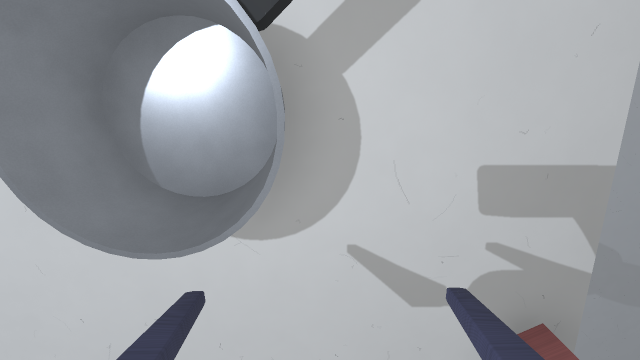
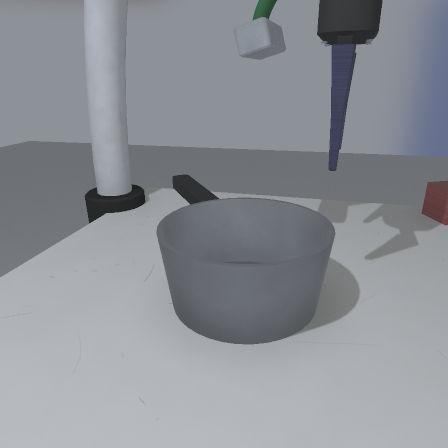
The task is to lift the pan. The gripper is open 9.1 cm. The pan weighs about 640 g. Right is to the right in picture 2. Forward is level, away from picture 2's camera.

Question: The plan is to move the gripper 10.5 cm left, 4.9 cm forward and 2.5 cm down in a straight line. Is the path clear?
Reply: Yes
